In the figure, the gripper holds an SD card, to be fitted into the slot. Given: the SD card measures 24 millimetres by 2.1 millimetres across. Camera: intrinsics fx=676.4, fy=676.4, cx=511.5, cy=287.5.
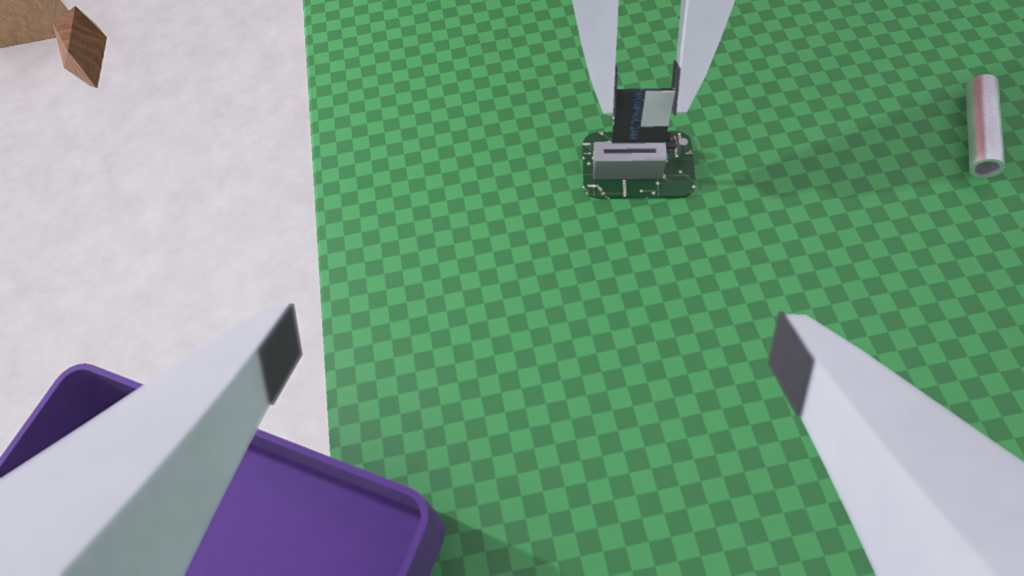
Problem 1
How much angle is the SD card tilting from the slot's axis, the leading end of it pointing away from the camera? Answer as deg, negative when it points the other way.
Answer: -1
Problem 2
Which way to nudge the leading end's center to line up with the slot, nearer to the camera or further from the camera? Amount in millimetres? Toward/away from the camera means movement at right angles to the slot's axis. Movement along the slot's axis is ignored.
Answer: Further, 3 mm
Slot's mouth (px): [630, 150]
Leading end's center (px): [638, 141]
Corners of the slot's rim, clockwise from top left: [603, 149], [656, 148], [656, 152], [603, 153]
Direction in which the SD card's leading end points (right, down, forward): [0.06, 0.48, 0.87]
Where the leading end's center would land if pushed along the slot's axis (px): [636, 157]
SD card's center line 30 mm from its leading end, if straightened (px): [644, 94]
